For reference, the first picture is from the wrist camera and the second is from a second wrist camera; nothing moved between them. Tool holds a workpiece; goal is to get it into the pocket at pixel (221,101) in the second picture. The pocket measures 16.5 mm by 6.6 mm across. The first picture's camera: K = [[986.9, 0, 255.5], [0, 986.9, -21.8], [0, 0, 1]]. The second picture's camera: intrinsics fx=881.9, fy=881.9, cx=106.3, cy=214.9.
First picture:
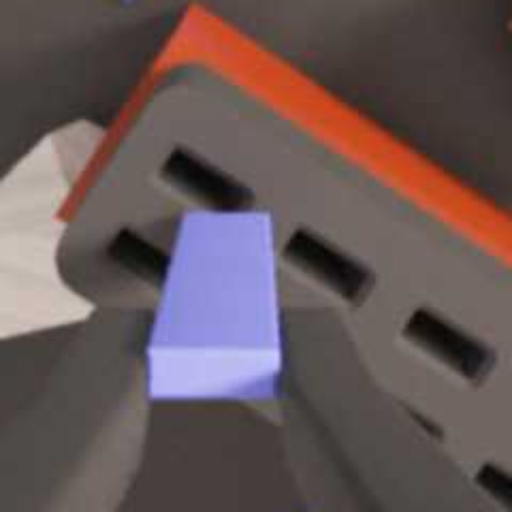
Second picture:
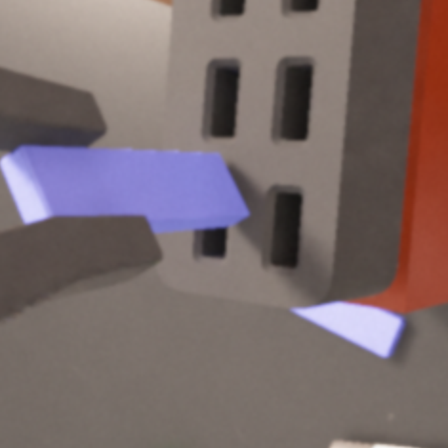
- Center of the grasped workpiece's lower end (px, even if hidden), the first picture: (226, 227)
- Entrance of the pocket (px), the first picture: (324, 267)
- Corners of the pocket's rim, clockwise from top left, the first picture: (298, 229), (370, 277), (351, 306), (278, 258)
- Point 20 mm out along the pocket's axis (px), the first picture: (337, 306)
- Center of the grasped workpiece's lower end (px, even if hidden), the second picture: (225, 189)
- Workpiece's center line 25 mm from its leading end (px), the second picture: (164, 191)
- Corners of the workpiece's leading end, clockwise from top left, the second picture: (204, 166), (219, 156), (247, 213), (231, 222)
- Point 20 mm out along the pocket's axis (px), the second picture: (173, 91)
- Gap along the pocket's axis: 1 mm
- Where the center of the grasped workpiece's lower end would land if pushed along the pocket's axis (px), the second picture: (228, 189)
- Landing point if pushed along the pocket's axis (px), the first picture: (226, 225)
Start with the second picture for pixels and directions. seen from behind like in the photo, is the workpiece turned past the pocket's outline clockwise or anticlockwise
anticlockwise
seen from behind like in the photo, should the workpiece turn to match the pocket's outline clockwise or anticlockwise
clockwise
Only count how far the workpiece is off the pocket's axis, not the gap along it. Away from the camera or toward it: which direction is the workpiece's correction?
Away from the camera.
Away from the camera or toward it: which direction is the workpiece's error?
Toward the camera.
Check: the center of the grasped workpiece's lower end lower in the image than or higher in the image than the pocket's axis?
Lower
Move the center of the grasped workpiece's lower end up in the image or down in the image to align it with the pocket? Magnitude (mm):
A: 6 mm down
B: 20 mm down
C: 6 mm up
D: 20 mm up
D
